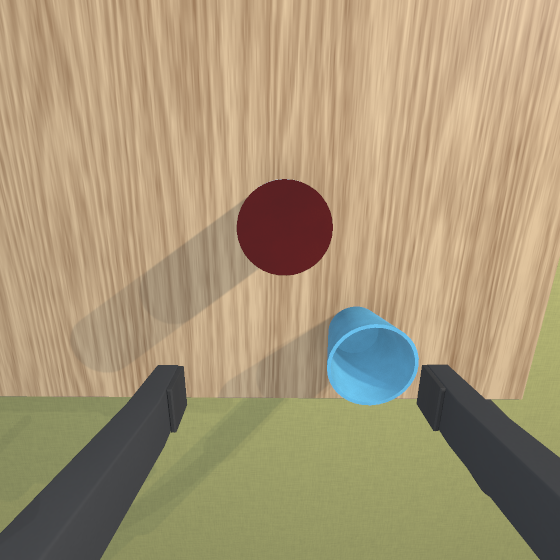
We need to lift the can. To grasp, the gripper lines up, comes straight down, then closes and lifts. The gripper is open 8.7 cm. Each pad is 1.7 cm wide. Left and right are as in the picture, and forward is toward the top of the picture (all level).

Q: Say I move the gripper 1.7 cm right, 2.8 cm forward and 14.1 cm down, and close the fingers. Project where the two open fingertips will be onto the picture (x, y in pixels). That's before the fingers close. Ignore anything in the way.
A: (253, 242) and (368, 242)

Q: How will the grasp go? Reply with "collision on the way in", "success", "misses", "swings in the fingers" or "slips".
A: collision on the way in

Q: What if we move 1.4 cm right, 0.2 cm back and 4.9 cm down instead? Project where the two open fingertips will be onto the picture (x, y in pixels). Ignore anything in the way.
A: (237, 332) and (405, 331)

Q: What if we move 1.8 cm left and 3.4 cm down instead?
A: (166, 342) and (351, 342)
